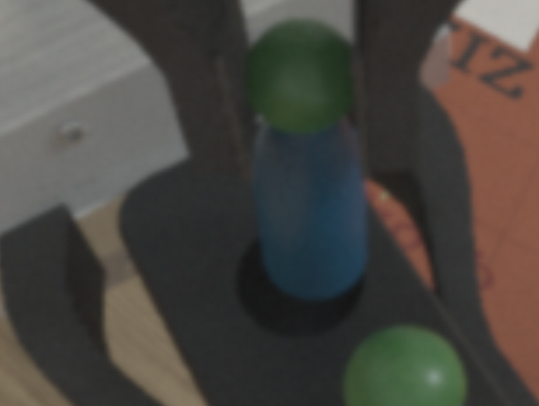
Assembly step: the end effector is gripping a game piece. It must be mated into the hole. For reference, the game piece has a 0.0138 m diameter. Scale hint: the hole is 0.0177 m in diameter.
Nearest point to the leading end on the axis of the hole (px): (298, 273)
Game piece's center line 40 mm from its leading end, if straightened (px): (277, 80)
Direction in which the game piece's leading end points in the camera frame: [-0.04, 0.64, 0.77]
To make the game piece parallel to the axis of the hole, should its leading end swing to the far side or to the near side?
Far side
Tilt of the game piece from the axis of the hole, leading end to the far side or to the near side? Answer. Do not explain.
Near side
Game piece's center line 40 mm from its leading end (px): (300, 61)
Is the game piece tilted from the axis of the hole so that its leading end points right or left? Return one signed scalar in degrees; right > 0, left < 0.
-4.0
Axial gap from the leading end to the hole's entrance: 1 mm
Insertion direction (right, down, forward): [0.01, 0.59, 0.81]
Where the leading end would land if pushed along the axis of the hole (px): (316, 260)
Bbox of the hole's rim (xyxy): [236, 221, 364, 337]
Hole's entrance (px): (300, 277)
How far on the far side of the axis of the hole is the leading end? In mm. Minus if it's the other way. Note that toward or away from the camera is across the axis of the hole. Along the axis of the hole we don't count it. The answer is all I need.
2
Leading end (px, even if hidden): (315, 256)
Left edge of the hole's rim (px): (236, 292)
